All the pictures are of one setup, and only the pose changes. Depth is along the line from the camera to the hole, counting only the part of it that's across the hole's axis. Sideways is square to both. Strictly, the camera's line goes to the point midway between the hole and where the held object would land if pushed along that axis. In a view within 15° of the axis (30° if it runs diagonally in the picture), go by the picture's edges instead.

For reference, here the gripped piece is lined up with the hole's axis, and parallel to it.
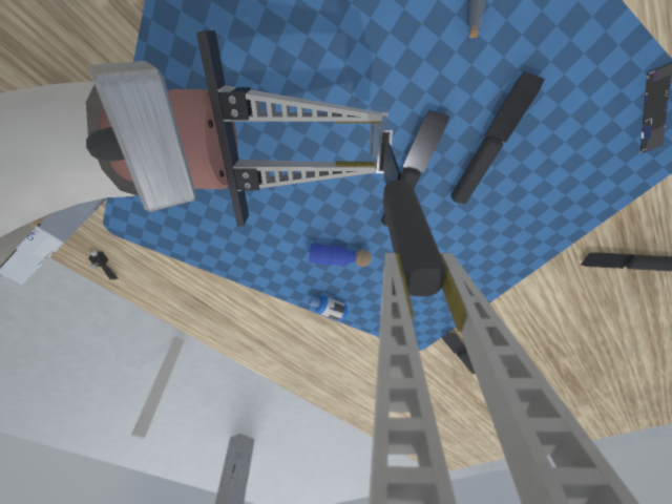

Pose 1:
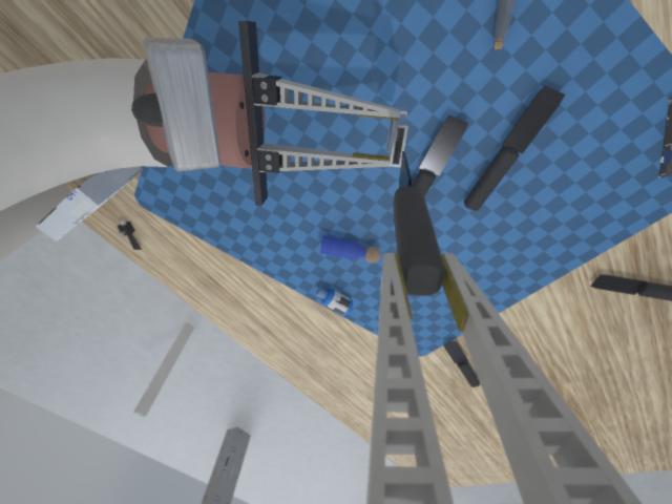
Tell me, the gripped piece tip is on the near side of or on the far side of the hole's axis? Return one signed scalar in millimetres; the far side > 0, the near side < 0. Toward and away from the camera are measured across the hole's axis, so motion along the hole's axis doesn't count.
6.0
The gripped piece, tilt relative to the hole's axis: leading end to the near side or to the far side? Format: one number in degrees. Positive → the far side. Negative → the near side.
2
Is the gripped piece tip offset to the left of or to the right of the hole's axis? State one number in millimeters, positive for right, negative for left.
0.2
